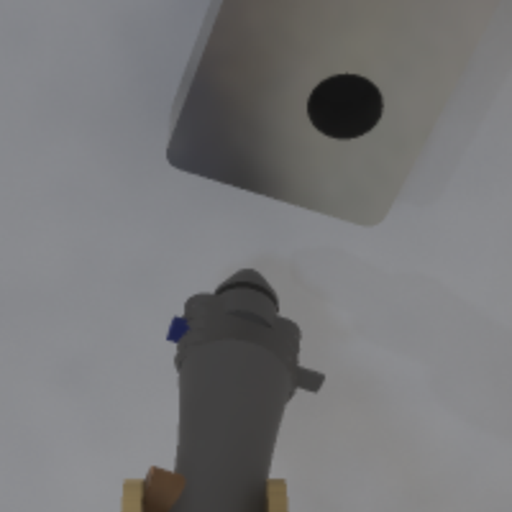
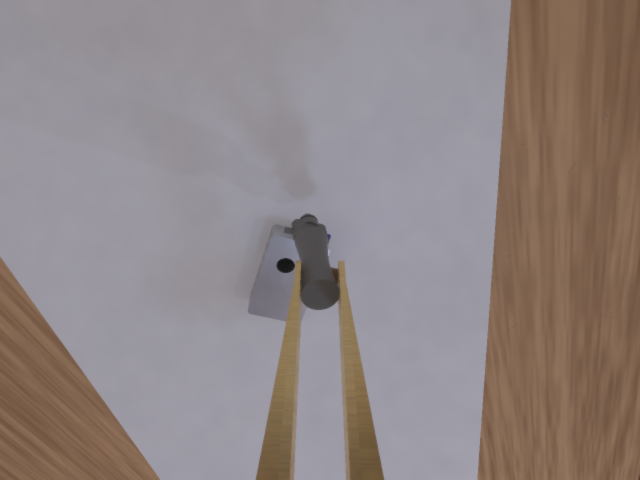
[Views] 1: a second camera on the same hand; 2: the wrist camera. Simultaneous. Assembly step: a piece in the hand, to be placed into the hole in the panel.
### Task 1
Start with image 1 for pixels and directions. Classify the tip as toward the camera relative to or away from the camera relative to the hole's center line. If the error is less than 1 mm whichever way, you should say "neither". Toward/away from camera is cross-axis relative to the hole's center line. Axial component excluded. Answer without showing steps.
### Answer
away
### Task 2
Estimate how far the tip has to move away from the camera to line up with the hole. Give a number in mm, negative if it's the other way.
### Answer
-29.2
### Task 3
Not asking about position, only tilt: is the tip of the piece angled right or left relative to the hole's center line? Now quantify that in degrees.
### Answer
right, 3.4 degrees
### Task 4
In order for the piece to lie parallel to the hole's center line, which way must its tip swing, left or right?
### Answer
left
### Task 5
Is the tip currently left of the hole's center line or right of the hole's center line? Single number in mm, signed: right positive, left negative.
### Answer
-13.2
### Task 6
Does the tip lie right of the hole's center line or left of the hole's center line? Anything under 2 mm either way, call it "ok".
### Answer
left
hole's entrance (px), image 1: [345, 107]
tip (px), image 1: [248, 281]
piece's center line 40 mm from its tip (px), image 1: [220, 481]
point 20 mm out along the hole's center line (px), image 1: [348, 196]
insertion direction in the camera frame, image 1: [0.05, -0.70, 0.72]
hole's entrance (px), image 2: [285, 265]
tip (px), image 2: [307, 217]
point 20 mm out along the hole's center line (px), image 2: [285, 289]
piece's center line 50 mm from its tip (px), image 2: [317, 279]
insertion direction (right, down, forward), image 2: [-0.05, -0.55, 0.84]
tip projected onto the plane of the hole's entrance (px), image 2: [307, 217]
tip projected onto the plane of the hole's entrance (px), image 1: [248, 280]
